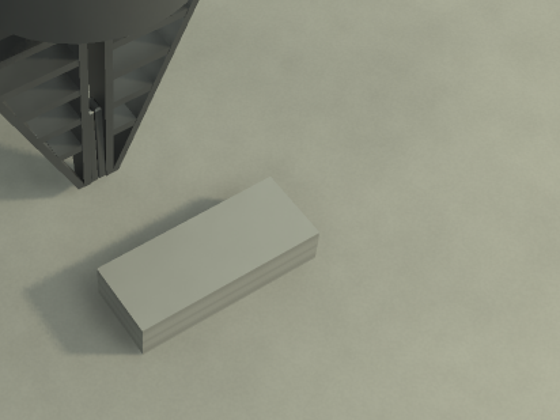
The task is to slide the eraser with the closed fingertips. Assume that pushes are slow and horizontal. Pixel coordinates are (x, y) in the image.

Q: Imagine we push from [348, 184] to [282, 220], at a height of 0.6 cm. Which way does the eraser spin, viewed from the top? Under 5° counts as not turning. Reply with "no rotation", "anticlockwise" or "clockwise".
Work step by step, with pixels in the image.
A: In the image, it goes mostly left.
The center of mass is at [208, 263].
The push's line passes through the center of mass.
Pushing left, through the center of mass, slides it with almost no turn.
Answer: no rotation
